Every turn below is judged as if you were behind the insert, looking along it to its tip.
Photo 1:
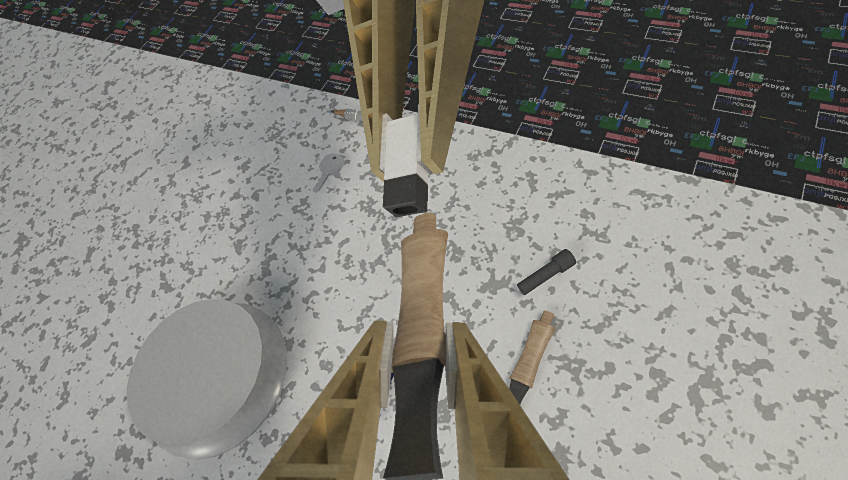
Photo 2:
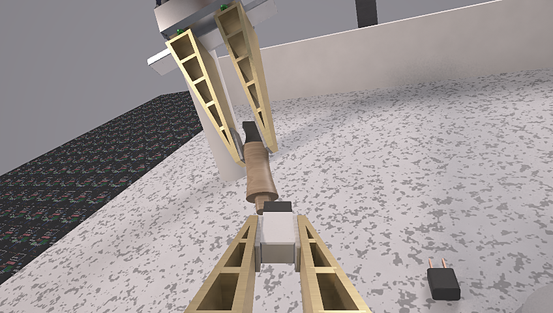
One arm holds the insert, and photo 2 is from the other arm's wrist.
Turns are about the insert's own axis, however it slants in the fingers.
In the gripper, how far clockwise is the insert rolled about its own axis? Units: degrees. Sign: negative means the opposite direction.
-27
